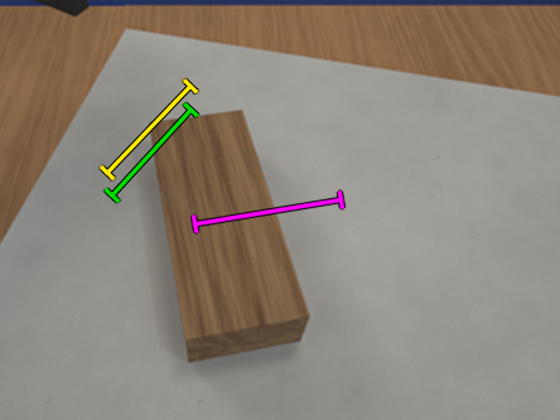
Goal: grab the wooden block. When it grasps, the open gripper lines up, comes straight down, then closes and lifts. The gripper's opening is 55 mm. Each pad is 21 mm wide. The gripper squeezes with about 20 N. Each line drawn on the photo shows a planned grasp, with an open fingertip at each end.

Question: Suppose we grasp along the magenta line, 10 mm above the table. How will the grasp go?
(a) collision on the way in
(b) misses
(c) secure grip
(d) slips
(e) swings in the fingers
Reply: a
